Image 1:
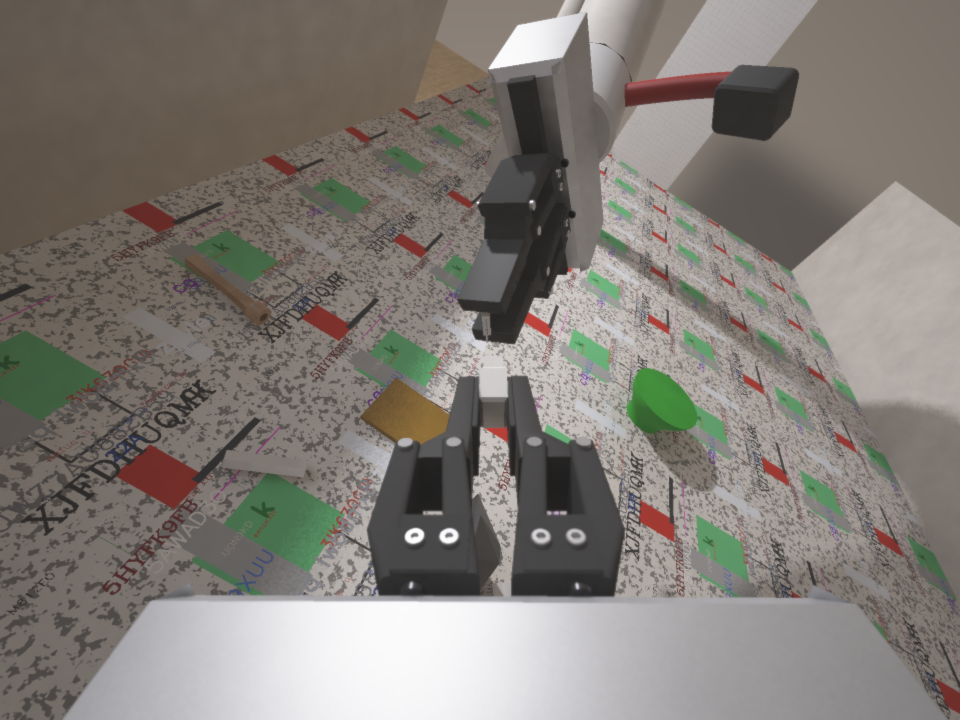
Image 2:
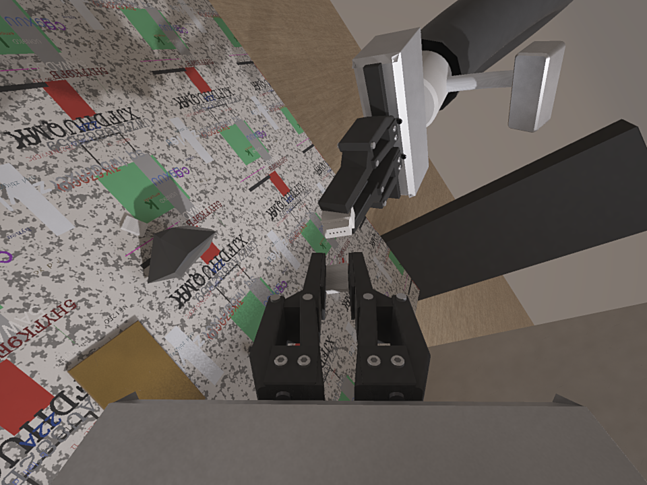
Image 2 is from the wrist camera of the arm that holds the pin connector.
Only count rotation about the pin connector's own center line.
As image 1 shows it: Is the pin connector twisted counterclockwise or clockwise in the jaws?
Clockwise
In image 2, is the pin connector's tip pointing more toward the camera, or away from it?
Away
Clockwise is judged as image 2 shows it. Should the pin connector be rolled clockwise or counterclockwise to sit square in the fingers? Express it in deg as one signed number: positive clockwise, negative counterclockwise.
+12
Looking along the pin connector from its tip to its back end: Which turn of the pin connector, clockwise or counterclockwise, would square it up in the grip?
Counterclockwise
